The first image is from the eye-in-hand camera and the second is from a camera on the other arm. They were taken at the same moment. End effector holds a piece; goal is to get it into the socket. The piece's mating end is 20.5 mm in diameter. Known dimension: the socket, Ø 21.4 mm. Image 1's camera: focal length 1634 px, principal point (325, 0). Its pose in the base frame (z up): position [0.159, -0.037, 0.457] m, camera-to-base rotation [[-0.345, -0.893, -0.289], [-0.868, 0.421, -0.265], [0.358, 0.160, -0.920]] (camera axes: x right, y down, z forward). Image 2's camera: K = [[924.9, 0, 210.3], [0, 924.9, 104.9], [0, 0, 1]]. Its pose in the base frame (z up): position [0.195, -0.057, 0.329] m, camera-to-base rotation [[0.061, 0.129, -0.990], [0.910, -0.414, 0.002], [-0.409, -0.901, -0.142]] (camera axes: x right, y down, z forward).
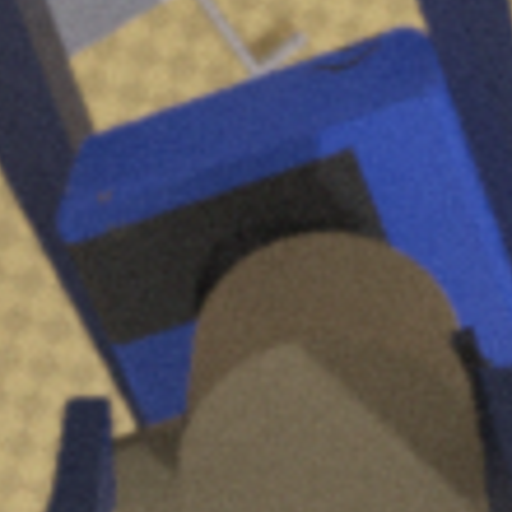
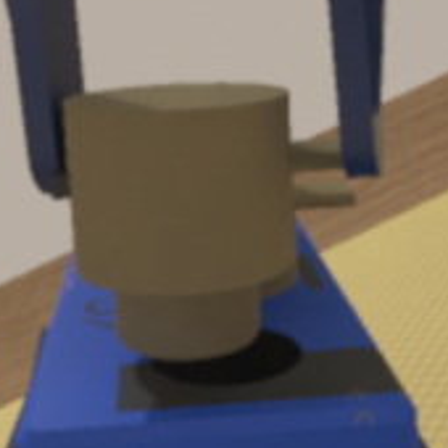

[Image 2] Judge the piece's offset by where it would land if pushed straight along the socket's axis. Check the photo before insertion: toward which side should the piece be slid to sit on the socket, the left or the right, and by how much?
The right, 5.1 mm
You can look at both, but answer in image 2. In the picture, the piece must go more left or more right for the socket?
More right
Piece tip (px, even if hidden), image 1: (326, 309)
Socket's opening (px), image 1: (282, 299)
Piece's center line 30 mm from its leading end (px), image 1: (330, 452)
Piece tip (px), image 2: (188, 331)
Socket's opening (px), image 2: (226, 353)
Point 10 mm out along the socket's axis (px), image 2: (222, 284)
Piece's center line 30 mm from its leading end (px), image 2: (178, 122)
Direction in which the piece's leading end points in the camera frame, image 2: [0.04, 0.99, 0.13]
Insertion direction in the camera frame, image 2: [0.05, 0.99, 0.13]
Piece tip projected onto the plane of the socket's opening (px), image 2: (189, 351)
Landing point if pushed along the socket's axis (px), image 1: (326, 298)
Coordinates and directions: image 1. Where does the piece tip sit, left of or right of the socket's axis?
Right
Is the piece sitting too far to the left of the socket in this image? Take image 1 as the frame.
No
